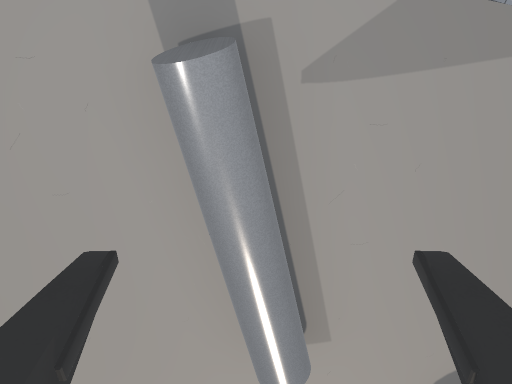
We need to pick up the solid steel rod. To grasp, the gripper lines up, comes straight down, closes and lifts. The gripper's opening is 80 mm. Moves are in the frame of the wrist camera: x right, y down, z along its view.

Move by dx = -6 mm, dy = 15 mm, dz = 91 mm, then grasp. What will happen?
It slips out of the fingers as they lift.

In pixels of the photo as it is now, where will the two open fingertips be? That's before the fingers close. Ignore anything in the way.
(165, 258) and (331, 258)

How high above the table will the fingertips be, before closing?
28 mm

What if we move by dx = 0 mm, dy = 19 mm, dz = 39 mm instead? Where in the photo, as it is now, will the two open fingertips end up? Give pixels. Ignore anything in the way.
(151, 291) and (373, 292)

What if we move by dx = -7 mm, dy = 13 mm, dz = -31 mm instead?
(34, 344) and (434, 346)

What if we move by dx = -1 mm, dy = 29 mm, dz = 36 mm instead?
(148, 320) and (373, 321)
